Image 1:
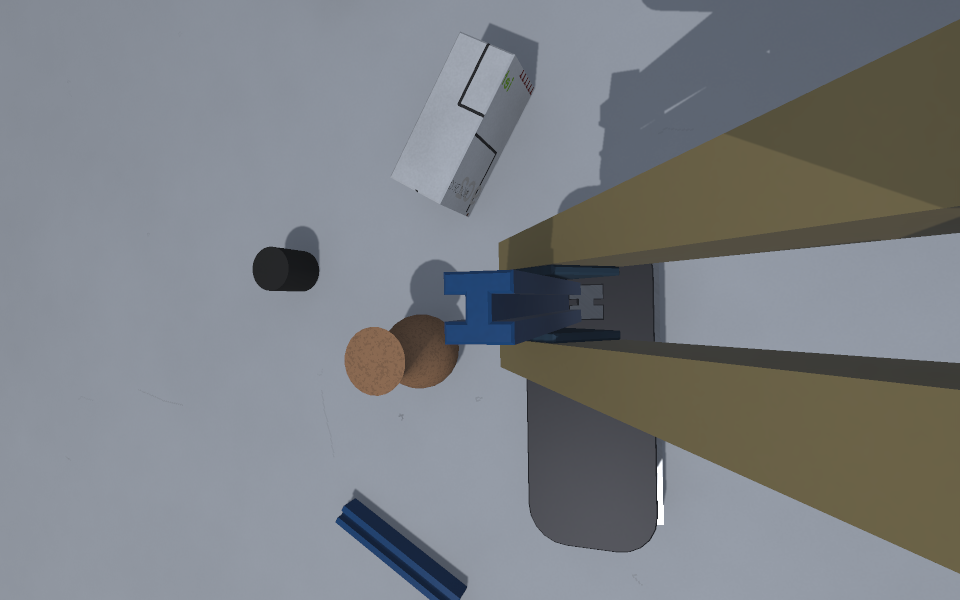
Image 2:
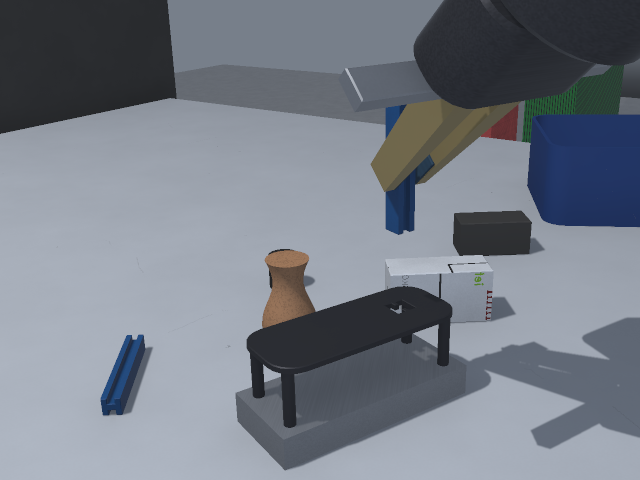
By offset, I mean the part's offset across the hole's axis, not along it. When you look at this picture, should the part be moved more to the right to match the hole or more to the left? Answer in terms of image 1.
right
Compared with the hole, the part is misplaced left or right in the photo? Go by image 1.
Left
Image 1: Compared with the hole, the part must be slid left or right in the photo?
Right
